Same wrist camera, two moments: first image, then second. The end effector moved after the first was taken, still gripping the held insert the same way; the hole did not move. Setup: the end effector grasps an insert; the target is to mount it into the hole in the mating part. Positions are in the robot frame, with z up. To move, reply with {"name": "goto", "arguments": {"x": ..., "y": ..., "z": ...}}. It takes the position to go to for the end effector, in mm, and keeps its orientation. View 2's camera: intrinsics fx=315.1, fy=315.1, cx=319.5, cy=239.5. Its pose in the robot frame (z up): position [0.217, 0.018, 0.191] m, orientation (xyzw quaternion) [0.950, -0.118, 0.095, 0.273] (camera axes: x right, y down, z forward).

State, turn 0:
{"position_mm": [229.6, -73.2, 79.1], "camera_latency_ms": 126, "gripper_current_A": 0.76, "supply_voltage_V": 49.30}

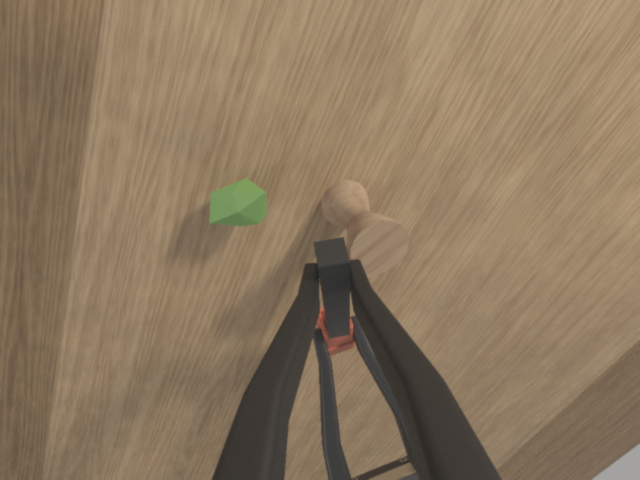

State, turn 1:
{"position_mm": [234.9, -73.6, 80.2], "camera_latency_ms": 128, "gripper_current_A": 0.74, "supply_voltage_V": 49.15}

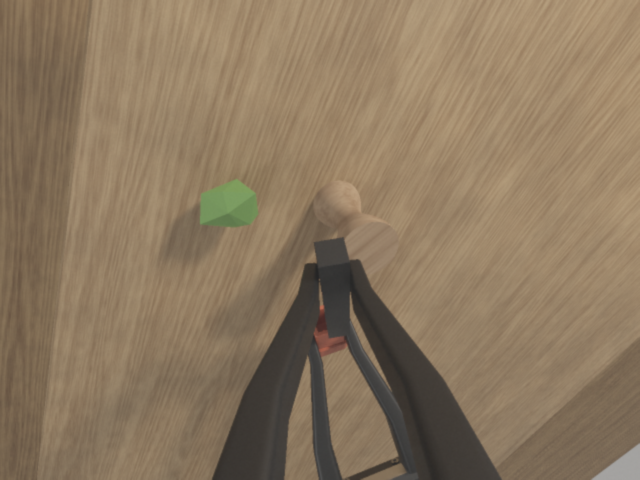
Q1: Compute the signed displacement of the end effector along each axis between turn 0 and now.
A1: [5.3, -0.4, 1.1]

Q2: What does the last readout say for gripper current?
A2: 0.74 A

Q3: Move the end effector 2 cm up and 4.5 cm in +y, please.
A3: {"name": "goto", "arguments": {"x": 234.9, "y": -28.6, "z": 100.2}}
